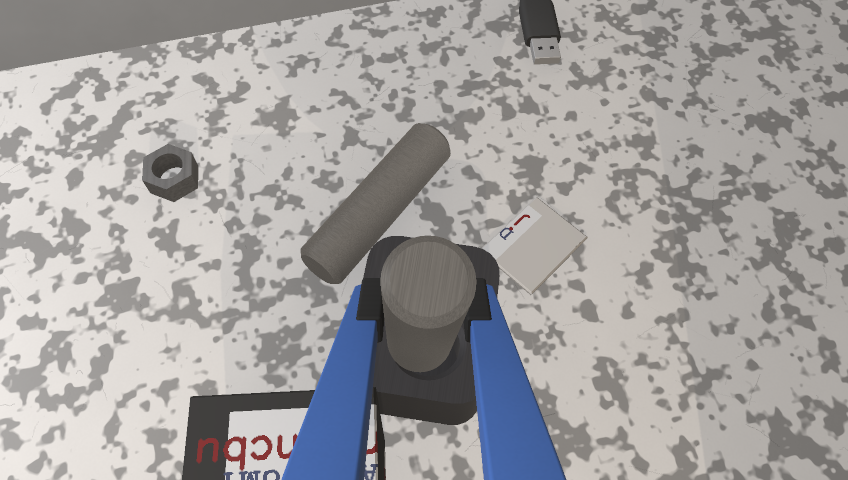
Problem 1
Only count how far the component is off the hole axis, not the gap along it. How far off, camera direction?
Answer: 3.4 mm too close to the camera.
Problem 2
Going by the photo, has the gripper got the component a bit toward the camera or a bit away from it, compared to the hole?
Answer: A bit toward the camera, 3.4 mm.
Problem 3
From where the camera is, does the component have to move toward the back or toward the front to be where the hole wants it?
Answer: back
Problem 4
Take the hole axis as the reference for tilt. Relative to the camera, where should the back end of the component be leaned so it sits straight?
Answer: Away from the camera
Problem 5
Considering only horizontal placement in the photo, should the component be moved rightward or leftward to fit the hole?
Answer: It should be moved rightward.
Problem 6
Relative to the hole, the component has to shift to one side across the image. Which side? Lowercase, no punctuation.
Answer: right
